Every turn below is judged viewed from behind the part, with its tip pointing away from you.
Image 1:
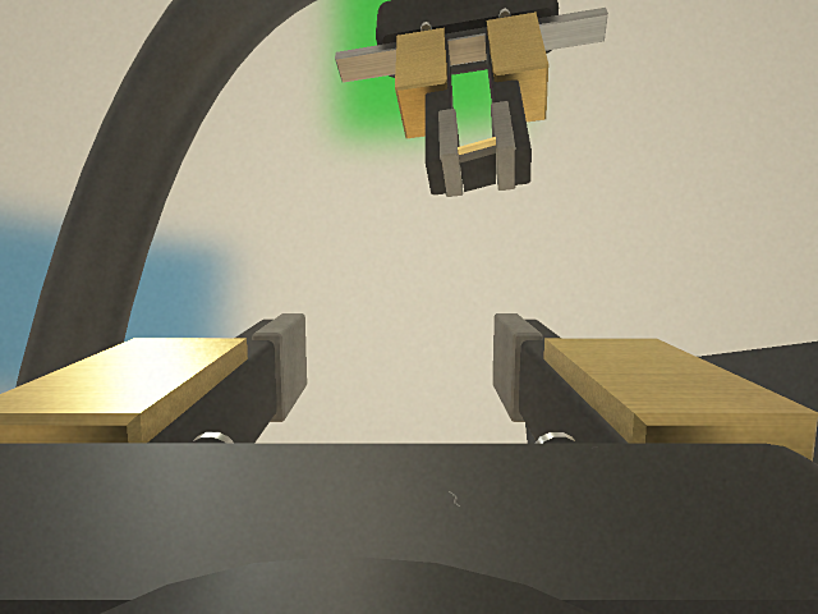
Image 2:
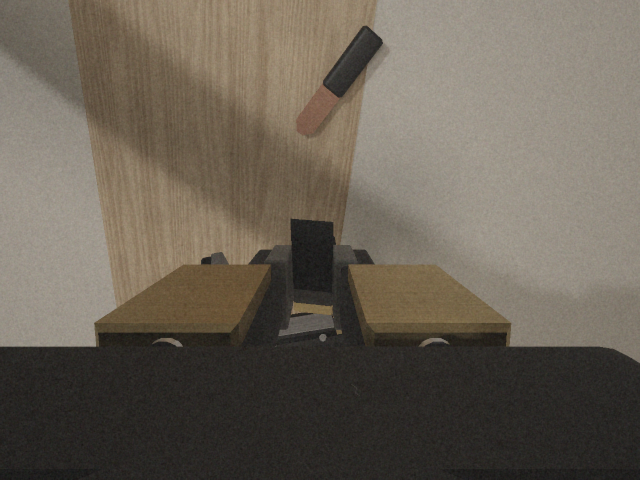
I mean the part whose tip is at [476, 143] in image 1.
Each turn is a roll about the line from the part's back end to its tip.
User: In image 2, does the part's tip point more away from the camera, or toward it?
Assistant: away
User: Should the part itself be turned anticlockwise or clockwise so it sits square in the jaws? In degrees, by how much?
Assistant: 8.7° anticlockwise
